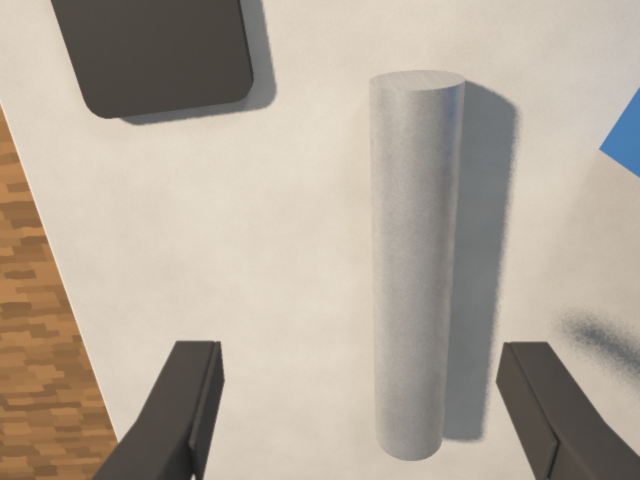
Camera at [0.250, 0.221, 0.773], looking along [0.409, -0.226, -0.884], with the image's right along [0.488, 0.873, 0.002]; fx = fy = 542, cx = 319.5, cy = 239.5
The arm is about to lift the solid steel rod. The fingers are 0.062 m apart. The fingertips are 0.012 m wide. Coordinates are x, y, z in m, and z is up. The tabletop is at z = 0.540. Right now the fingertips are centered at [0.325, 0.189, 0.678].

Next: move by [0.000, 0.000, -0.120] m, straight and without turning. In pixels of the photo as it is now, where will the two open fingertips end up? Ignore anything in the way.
[267, 171] and [415, 172]

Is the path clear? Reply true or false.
false
